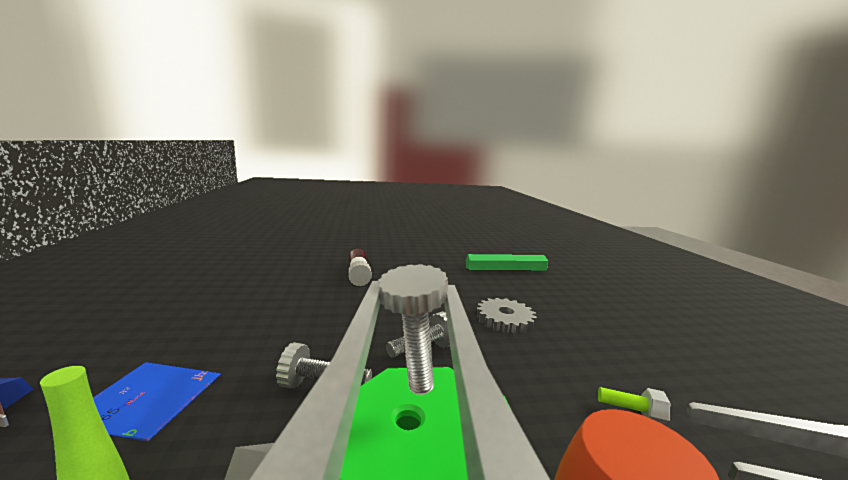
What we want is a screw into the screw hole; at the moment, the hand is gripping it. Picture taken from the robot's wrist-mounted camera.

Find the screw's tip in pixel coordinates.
(421, 386)
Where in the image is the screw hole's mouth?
(408, 416)
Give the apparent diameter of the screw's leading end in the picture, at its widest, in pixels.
24 px
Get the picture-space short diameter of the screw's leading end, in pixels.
18 px
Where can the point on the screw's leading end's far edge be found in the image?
(421, 377)
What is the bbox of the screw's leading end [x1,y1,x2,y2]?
[409, 377, 433, 395]
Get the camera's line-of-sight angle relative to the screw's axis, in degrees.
46°
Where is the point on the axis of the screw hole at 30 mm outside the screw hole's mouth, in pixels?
(411, 363)
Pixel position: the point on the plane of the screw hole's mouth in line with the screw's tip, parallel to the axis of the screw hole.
(419, 416)
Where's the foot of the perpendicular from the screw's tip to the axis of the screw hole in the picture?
(410, 386)
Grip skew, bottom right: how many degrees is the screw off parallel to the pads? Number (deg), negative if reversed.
+7
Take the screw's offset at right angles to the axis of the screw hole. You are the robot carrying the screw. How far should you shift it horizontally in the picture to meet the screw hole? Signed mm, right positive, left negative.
-5 mm
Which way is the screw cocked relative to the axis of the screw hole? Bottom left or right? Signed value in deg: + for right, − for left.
+7
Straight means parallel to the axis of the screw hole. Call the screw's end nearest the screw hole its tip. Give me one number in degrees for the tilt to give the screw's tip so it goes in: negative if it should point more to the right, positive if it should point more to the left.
+7°
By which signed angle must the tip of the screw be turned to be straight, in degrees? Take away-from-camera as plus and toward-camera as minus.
-5°
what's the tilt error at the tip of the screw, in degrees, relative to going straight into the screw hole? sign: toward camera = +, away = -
-5°
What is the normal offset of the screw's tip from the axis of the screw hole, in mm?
5 mm
